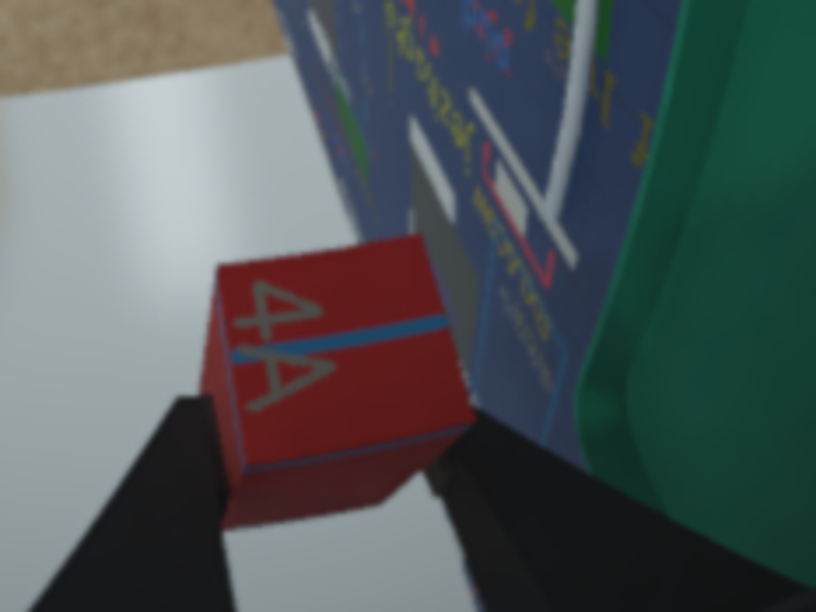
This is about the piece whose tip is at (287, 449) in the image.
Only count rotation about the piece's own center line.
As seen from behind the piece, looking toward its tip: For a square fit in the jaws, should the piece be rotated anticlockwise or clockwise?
Clockwise

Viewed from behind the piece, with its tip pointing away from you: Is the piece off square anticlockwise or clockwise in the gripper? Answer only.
Anticlockwise

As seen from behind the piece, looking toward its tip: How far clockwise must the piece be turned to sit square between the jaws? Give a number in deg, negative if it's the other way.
5
